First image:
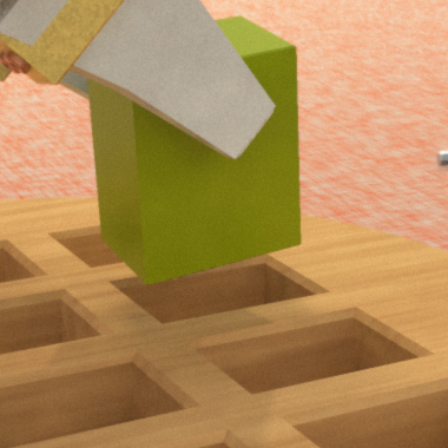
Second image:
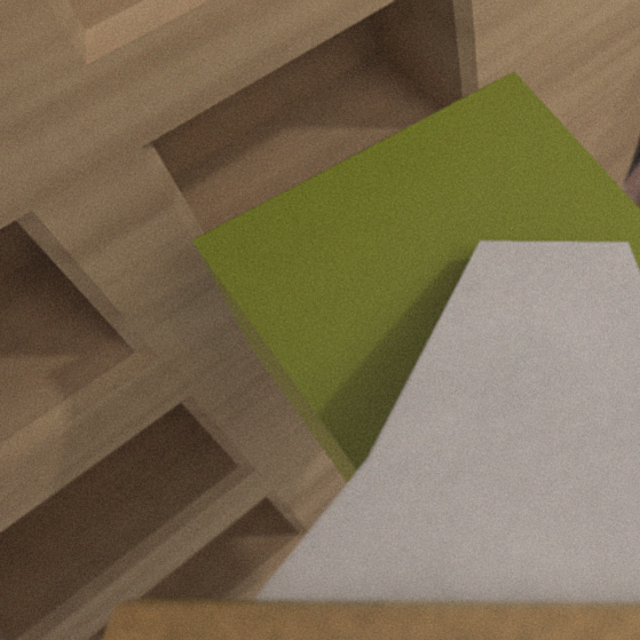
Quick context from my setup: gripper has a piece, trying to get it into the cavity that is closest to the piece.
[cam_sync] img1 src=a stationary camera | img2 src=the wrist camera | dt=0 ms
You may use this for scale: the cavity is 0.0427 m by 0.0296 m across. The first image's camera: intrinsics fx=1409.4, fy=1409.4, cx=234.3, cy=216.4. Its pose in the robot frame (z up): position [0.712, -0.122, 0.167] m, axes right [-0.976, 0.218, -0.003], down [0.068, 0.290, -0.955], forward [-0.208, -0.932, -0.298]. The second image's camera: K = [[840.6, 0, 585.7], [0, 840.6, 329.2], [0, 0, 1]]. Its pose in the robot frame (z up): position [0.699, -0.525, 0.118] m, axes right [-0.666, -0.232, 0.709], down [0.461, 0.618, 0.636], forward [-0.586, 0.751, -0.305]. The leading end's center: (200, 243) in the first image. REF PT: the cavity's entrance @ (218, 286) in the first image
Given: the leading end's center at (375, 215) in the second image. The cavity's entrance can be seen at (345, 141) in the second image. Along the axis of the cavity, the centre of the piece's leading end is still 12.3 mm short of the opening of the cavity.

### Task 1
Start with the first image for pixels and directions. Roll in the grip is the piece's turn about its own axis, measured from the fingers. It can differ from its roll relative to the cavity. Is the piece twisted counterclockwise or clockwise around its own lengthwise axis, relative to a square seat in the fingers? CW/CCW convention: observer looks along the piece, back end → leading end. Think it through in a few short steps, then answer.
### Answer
Across its leading end, its midline runs from (124, 262) to (272, 224)
Square in the fingers, that would run from (122, 259) to (275, 227)
So it's rolled about 5° counterclockwise
Answer: counterclockwise
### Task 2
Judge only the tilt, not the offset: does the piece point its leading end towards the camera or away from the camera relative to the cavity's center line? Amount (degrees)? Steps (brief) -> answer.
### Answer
If it were straight, the piece would be seen about 72° from end-on
It's seen about 64° from end-on
Its back end leans 72 - 64 = 8° towards the camera, so its leading end points away from the camera
Answer: away, 8 deg
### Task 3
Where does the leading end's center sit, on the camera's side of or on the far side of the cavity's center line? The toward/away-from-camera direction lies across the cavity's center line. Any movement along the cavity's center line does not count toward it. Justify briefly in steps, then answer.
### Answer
The first image: leading end at (200, 243), cavity at (218, 286)
The second image: leading end at (375, 215), cavity at (345, 141)
Let g be the gap along the axis, d the offset away from the first image's camera, and s the offset to the right in the first image
s ≈ -4.4 mm
In the first image it looks 10.8 mm out along the axis: 0.94 g + 0.34 d = 10.8
In the second image it looks 4.4 mm across the axis (down is positive): -0.74 d - 0.67 s = 4.4
Solving: g = 12.2 mm, d = -2.0 mm
Answer: camera's side
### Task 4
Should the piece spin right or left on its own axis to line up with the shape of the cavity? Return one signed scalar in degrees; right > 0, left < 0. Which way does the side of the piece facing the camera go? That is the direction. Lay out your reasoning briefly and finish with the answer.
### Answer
Across its leading end, its midline runs from (124, 262) to (272, 224)
Matched to the cavity, that would run from (125, 263) to (272, 224)
So it's rolled about 1° left
Answer: 1
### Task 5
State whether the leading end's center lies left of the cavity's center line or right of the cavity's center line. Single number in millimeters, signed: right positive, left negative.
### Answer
-4.4
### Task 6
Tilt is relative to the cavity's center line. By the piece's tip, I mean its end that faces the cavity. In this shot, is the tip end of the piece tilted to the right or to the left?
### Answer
It's tilted to the right.
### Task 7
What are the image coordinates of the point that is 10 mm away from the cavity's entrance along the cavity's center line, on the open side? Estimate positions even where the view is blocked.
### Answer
(217, 249)
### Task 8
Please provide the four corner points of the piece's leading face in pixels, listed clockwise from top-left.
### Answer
(103, 240), (248, 205), (298, 245), (147, 285)
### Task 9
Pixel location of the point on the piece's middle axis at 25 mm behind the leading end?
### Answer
(195, 150)
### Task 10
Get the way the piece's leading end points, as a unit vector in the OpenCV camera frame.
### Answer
[0.04, 0.90, 0.43]
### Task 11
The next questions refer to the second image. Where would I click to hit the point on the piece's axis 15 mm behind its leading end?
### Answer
(444, 301)
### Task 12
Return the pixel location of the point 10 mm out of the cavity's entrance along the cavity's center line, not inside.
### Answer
(393, 185)
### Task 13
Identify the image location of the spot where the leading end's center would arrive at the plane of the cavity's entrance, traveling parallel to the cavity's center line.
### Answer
(316, 159)
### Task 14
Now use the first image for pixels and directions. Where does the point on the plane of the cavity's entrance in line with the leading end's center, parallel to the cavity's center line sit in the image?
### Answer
(200, 289)
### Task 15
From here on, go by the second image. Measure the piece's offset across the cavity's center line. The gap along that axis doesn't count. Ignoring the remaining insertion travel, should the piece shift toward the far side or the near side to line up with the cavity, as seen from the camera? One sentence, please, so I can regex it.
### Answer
It should shift toward the far side.
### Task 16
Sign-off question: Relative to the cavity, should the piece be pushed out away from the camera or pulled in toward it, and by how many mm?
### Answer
Out away from the camera, 1.8 mm
